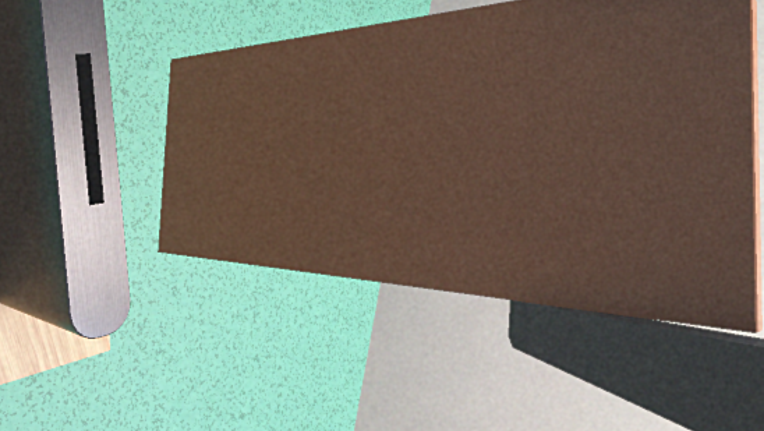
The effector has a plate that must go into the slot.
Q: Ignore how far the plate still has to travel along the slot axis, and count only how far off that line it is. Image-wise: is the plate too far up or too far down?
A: Too far down
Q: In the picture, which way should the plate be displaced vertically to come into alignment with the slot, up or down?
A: Up
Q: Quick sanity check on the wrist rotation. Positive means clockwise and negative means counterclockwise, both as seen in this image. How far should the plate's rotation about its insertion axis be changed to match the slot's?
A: -12.1°
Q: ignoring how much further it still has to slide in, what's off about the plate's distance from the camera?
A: it's too close
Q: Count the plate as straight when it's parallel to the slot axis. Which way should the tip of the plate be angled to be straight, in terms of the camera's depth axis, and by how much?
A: Away from the camera, 7.0°
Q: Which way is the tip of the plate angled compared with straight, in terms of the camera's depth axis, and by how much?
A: Toward the camera, 7.0°
